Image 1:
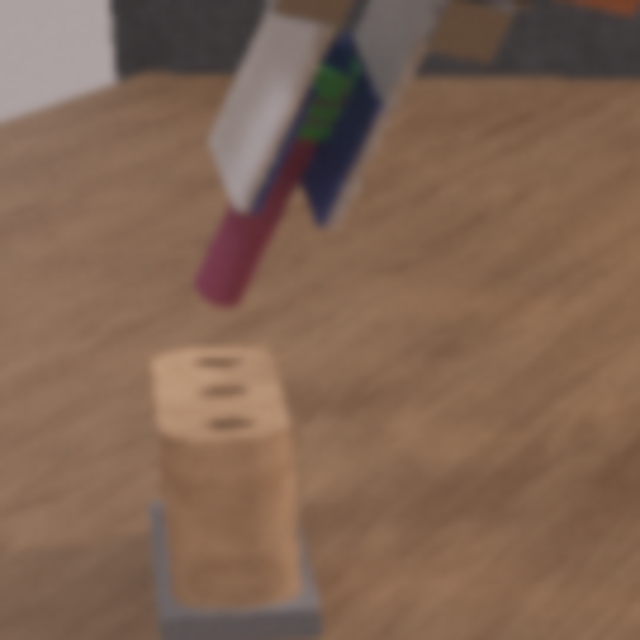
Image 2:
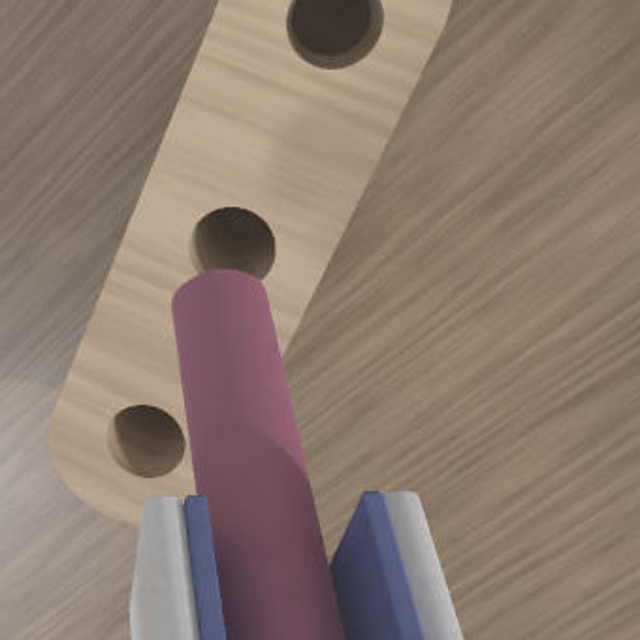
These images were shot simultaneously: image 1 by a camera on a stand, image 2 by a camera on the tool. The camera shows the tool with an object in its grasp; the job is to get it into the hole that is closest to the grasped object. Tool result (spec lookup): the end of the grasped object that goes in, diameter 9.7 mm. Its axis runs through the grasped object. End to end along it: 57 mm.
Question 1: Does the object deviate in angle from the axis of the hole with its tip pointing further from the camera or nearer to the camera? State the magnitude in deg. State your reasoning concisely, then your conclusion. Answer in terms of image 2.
Tip at (217, 291)
30 mm back along its center line: (267, 571)
If it were straight, that would be at (176, 411)
The difference has a component of 152.4 px further from the camera
At about 11.56 px/mm, that's 152.4 / 11.56 = 13.2 mm
Its back end leans asin(13.2 / 30) = 26° that way, so its tip points nearer to the camera
Answer: nearer, 26 deg
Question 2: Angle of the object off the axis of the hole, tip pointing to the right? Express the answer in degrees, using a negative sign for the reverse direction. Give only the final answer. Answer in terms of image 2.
-21
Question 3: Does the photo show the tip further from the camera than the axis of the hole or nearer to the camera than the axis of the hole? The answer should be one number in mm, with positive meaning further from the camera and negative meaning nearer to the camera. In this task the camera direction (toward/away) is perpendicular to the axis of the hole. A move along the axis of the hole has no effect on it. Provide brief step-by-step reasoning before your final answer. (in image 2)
Image 2: tip at (217, 291), hole at (231, 249)
Image 1: tip at (215, 296), hole at (222, 391)
Let g be the gap along the axis, d the offset away from image 2's camera, and s the offset to the right in image 2
s ≈ -0.1 mm
In image 2 it looks 4.6 mm out along the axis: 0.26 g + 0.96 d = 4.6
In image 1 it looks 18.0 mm out along the axis: 0.98 g - 0.2 d + 0.02 s = 18.0
Solving: g = 18.3 mm, d = -0.2 mm
Answer: -0.2
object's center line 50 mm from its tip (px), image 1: (315, 85)
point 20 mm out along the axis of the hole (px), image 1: (214, 287)
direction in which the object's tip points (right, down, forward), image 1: [-0.46, 0.66, 0.59]
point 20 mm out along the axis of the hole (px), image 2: (215, 298)
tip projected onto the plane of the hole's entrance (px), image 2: (232, 247)
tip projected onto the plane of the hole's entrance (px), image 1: (222, 391)
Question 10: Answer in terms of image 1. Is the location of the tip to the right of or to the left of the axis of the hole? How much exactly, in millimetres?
left, 0.1 mm
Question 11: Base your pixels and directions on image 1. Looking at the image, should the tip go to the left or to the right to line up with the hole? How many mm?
right, 0.1 mm
